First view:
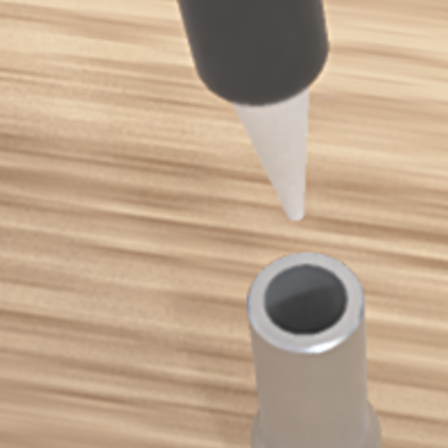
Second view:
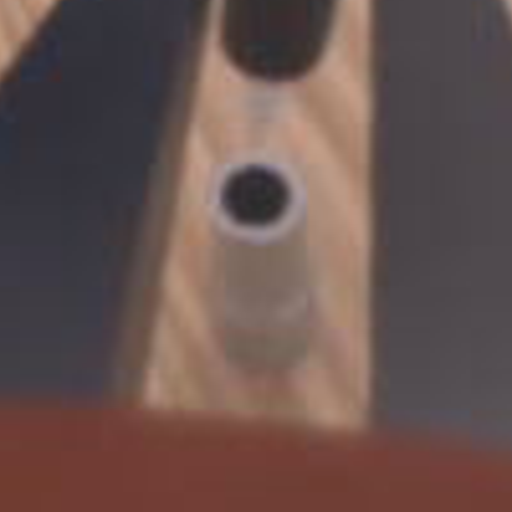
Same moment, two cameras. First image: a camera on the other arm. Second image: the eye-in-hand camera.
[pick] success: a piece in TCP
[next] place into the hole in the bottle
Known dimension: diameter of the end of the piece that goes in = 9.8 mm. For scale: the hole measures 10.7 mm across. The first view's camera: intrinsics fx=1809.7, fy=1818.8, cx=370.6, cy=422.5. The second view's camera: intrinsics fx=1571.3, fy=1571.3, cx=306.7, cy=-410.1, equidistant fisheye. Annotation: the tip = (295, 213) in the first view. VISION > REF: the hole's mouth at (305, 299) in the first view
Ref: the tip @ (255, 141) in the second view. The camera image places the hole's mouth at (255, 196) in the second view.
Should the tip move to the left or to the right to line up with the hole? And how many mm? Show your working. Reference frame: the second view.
Tip at (255, 141), hole at (255, 196)
Gap along the axis ≈ 19.1 mm
Pushed straight in, it lands at (259, 196)
Its miss has a component of 4.4 px to the right
Scale that way ≈ 6.78 px/mm
Offset = 4.4 / 6.78 = 0.6 mm
Answer: left, 0.6 mm

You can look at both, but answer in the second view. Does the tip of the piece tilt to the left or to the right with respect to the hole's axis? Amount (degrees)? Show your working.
Tip at (255, 141)
30 mm back along its center line: (272, 39)
If it were straight, that would be at (248, 37)
The difference has a component of 24.1 px to the right
At about 8.23 px/mm, that's 24.1 / 8.23 = 2.9 mm
Its top leans asin(2.9 / 30) = 6° that way, so its tip points to the left
Answer: left, 6°

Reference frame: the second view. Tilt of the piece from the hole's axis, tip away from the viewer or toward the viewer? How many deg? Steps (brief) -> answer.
If it were straight, the piece would be seen about 25° from end-on
It's seen about 25° from end-on
Its top leans 25 - 25 = 0°
Answer: 0°
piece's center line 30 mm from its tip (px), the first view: (262, 57)
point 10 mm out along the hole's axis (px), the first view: (302, 254)
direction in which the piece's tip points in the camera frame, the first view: [0.07, 0.42, 0.91]
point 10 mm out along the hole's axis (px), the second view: (253, 168)
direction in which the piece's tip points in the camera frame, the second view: [-0.10, 0.71, 0.70]
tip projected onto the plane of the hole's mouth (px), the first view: (302, 303)
